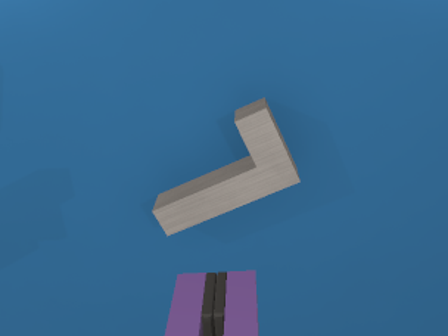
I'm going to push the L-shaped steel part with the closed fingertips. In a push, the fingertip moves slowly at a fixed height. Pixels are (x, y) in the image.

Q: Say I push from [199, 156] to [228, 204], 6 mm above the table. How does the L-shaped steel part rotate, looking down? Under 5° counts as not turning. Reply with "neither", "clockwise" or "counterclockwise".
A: counterclockwise
